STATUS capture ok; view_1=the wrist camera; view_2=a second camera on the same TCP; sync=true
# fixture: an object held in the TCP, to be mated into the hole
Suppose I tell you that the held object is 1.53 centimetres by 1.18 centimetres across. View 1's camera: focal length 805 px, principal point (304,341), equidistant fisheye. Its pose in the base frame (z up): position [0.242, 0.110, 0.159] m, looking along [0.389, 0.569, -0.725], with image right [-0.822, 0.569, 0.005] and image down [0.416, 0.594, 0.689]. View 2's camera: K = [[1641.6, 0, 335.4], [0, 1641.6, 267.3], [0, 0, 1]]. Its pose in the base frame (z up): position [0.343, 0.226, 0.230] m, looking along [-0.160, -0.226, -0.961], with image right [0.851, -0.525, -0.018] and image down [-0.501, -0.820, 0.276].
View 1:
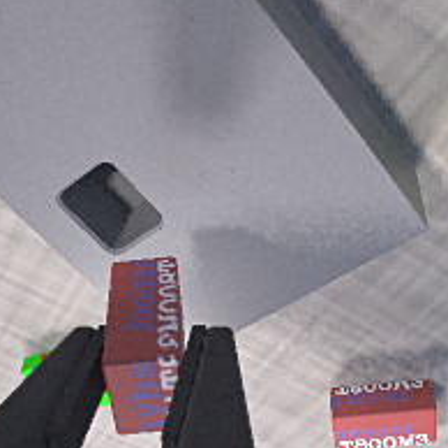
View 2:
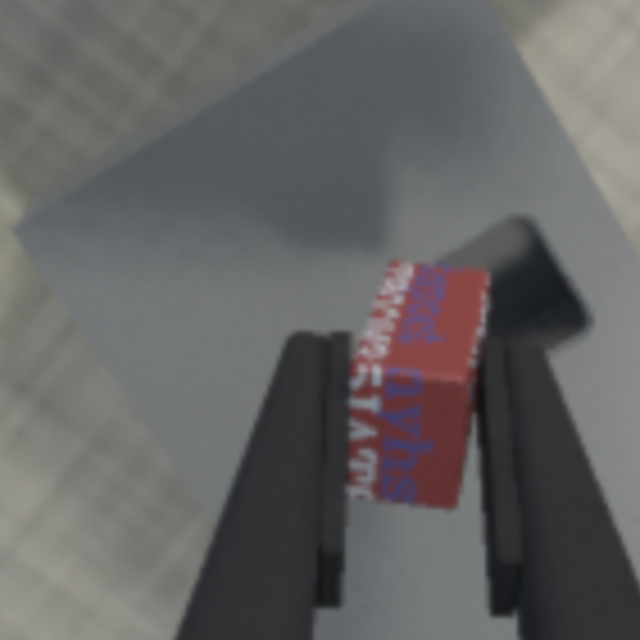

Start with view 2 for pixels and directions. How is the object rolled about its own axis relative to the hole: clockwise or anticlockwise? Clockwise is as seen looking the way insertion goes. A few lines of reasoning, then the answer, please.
Across its tip, its midline runs from (389,319) to (481,329)
Matched to the hole, that would run from (396,344) to (474,304)
So it's rolled about 35° clockwise
Final answer: clockwise
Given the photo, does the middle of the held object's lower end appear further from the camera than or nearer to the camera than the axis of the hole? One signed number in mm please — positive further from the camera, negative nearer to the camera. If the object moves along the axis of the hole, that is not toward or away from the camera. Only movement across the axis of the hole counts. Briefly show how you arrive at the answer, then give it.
View 2: tip at (435,324), hole at (510,298)
View 1: tip at (148,293), hole at (110,209)
Let g be the gap along the axis, d the offset away from view 2's camera, and s the offset to the right in view 2
s ≈ -9.7 mm
In view 2 it looks 0.5 mm out along the axis: 0.31 g + 0.95 d + 0.07 s = 0.5
In view 1 it looks 12.4 mm out along the axis: 0.59 g - 0.63 d + 0.51 s = 12.4
Solving: g = 22.8 mm, d = -6.2 mm
Final answer: -6.2
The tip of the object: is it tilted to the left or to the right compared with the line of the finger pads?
right
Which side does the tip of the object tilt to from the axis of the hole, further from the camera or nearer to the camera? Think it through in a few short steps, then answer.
Tip at (435,324)
20 mm back along its center line: (415,399)
If it were straight, that would be at (442,382)
The difference has a component of 11.4 px further from the camera
At about 8.89 px/mm, that's 11.4 / 8.89 = 1.3 mm
Its tail end leans asin(1.3 / 20) = 4° that way, so its tip points nearer to the camera
Final answer: nearer
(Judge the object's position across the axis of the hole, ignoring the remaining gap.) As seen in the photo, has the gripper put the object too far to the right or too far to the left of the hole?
It has put it too far to the left.
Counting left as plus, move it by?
-9.7 mm
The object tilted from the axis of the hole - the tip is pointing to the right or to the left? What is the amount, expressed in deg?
right, 9 degrees
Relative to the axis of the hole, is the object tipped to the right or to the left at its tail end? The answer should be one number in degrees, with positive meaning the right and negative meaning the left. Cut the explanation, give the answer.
-9
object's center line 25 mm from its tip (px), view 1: (146,380)
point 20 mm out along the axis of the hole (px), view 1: (91,270)
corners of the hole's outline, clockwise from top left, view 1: (55,198), (106,160), (166,221), (114,255)
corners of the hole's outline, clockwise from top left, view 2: (425,269), (524,211), (594,327), (496,383)
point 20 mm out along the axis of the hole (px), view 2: (524,348)
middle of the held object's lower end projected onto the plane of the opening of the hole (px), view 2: (428,270)
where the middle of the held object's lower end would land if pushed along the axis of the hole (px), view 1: (164,221)
